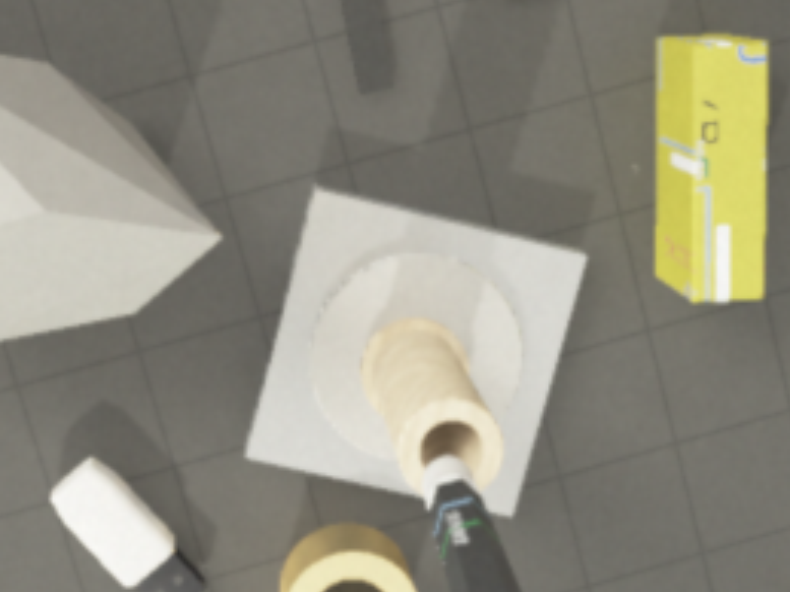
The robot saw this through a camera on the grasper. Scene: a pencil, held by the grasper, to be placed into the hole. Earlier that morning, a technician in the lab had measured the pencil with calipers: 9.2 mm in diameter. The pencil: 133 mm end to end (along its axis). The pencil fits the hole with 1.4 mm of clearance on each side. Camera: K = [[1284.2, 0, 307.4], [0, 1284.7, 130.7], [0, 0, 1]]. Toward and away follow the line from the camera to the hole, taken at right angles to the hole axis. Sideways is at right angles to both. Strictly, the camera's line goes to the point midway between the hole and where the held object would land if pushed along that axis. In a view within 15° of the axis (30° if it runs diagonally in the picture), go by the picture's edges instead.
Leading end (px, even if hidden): [447, 480]
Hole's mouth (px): [451, 451]
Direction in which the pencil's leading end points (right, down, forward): [0.01, -0.01, 1.00]
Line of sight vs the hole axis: 24°
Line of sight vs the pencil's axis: 17°
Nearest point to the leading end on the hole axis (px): [459, 467]
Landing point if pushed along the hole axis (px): [440, 464]
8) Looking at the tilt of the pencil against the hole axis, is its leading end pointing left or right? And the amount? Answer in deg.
1° right
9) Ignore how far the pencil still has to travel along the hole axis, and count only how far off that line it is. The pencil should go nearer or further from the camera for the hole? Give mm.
Nearer, 1.5 mm.
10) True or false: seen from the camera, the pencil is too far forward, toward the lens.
False
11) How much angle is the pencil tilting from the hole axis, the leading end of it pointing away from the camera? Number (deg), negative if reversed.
8
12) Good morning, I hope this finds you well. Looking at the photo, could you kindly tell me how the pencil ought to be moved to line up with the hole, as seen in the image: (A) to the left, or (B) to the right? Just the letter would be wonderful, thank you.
B
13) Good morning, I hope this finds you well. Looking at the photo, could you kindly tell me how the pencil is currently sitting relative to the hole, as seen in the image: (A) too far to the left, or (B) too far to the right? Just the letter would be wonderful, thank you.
A
